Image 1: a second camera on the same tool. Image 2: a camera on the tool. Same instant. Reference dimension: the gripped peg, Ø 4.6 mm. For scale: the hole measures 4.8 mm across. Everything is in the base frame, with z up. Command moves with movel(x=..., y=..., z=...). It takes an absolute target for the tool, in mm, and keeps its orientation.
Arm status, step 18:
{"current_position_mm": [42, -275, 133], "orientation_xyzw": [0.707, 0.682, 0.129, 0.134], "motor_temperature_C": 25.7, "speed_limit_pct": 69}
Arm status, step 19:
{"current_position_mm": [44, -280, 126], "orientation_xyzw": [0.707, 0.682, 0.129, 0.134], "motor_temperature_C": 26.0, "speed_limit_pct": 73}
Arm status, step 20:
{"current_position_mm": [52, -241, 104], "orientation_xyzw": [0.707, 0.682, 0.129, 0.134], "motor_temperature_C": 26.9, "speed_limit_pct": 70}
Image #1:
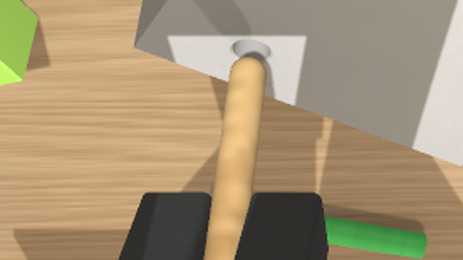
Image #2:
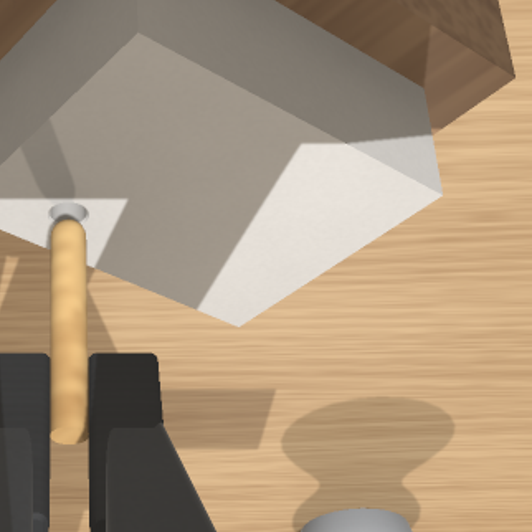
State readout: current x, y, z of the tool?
[52, -241, 104]

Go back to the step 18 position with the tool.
movel(x=42, y=-275, z=133)
